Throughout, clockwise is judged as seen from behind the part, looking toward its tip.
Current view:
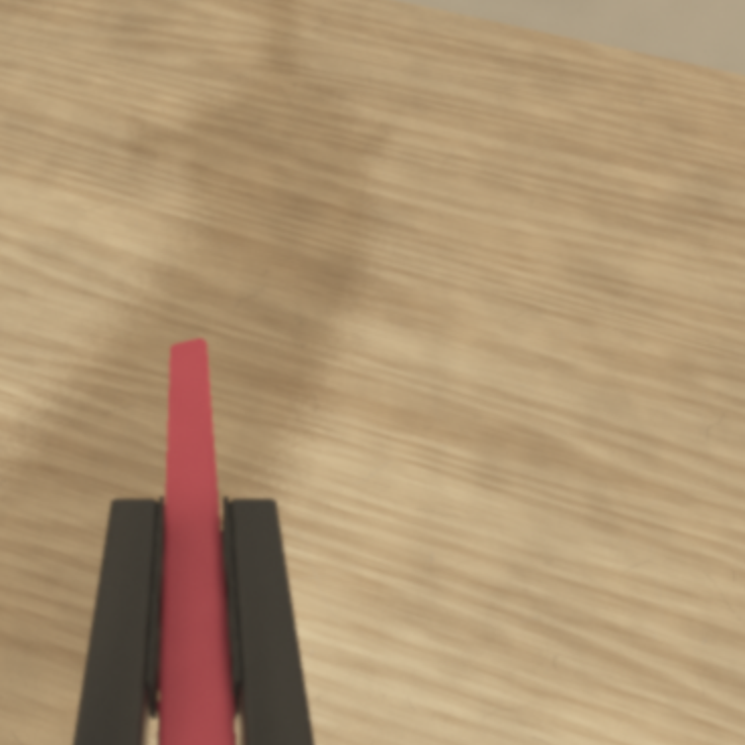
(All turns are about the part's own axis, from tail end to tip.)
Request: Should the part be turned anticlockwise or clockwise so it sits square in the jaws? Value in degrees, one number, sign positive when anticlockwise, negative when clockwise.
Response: -15.0
